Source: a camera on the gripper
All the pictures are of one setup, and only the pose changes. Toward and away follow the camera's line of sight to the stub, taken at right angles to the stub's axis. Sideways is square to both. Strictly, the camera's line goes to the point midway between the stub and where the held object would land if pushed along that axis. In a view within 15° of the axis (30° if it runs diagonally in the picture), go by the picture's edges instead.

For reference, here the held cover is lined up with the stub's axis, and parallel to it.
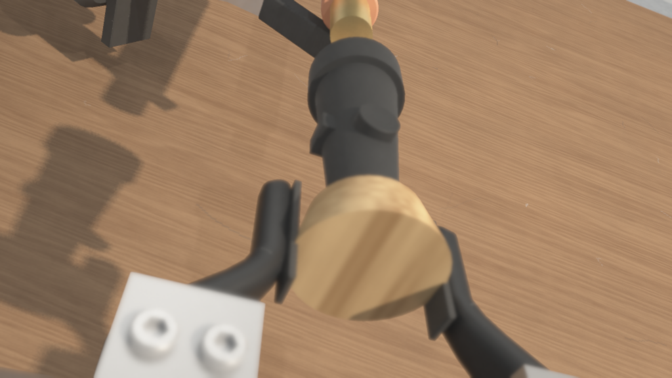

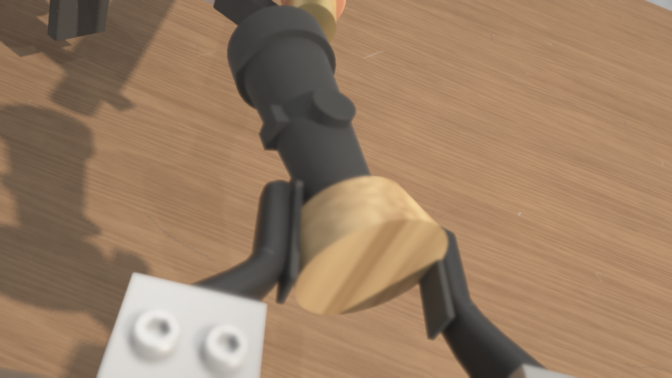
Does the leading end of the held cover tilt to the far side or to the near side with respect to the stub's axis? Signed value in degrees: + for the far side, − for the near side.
-7.6

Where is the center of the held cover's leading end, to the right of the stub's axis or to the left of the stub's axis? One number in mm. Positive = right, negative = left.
-8.3

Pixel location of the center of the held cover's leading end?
[275, 48]

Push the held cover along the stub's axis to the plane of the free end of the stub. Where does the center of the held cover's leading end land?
[278, 31]

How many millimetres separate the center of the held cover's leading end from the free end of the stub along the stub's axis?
9.5 mm

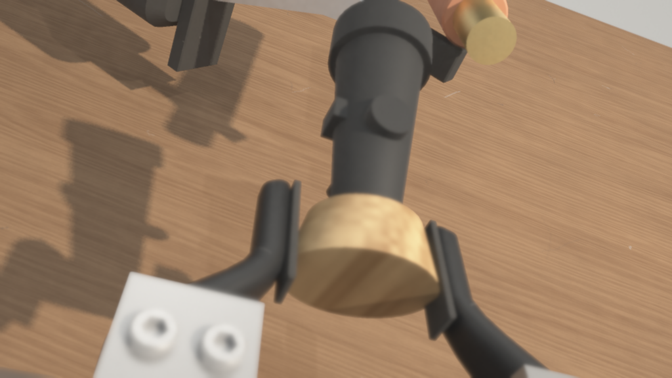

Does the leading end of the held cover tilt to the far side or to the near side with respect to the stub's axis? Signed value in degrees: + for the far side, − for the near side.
-14.6

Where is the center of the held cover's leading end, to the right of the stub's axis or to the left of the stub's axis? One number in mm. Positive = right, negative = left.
-23.6

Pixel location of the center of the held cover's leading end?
[382, 39]

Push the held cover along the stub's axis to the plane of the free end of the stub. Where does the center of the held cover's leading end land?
[380, 32]

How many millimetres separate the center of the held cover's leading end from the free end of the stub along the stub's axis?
4.6 mm

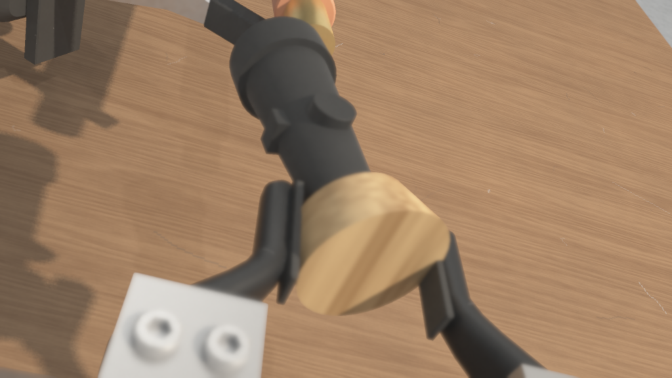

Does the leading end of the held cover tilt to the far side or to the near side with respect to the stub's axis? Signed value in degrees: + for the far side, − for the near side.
-5.2

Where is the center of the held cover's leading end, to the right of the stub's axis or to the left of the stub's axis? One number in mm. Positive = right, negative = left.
-9.8

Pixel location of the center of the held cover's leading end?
[277, 60]

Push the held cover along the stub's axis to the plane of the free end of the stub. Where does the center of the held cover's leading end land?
[273, 33]

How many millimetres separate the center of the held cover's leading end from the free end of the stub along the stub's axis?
14.0 mm
